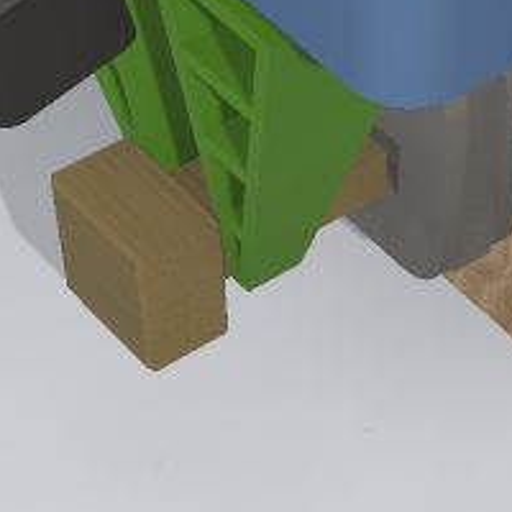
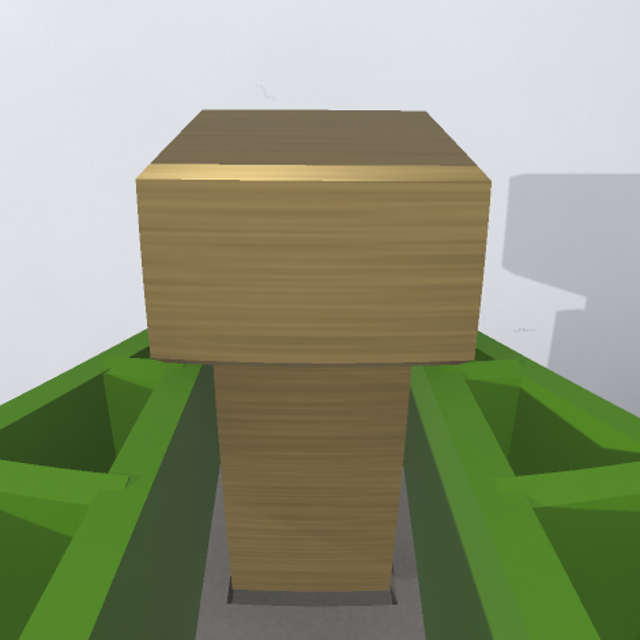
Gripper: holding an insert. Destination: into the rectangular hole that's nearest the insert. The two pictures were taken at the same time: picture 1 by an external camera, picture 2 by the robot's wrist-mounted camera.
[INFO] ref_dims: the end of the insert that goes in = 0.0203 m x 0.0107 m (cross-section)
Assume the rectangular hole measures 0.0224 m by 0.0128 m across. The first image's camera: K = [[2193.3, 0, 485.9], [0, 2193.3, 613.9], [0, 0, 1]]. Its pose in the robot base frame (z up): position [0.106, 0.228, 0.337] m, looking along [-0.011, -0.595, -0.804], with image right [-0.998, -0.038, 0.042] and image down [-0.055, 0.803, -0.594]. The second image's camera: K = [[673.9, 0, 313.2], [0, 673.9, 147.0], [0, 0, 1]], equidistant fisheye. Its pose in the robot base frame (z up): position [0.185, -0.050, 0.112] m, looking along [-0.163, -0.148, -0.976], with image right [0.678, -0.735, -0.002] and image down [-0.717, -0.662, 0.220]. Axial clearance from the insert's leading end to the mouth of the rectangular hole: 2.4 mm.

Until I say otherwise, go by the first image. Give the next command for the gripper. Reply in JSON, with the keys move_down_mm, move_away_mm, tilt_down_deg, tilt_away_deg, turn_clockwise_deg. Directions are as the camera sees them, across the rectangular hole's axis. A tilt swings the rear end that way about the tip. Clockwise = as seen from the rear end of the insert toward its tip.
{"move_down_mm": 0.0, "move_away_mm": 0.3, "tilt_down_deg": 0, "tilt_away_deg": 0, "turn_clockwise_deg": 0}
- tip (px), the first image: [353, 143]
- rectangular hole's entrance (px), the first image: [362, 139]
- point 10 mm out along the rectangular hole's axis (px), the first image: [321, 160]
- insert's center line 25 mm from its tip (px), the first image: [249, 198]
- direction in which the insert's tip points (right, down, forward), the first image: [0.76, -0.50, 0.41]
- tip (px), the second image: [311, 562]
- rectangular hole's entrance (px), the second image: [312, 572]
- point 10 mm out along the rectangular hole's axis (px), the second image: [312, 523]
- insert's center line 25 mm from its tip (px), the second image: [312, 421]
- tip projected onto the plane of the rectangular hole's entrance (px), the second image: [311, 573]
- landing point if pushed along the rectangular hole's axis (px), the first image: [363, 138]
